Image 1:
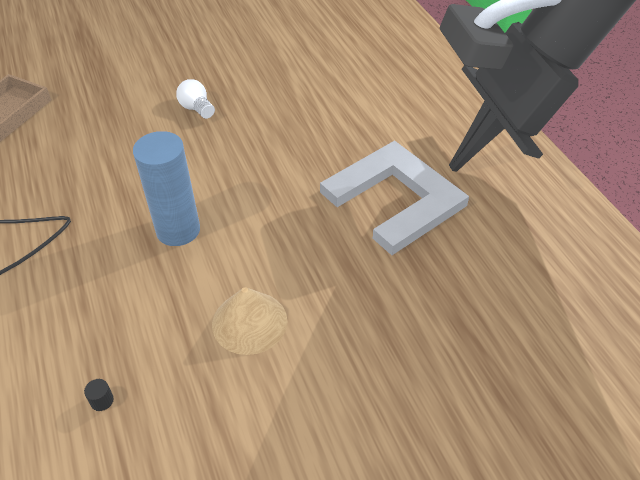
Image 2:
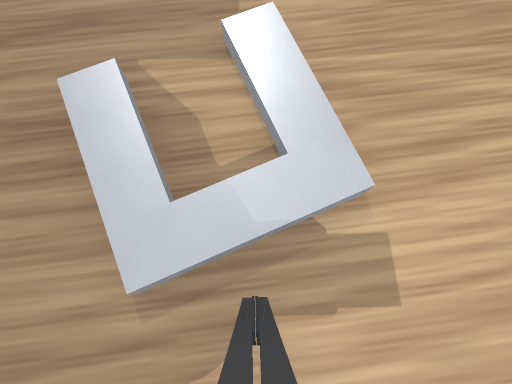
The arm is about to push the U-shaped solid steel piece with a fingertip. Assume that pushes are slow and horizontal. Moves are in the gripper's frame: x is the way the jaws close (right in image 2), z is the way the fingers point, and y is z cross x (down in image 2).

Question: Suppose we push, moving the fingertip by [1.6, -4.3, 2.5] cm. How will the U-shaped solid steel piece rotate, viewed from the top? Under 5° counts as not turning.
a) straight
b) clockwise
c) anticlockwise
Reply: c
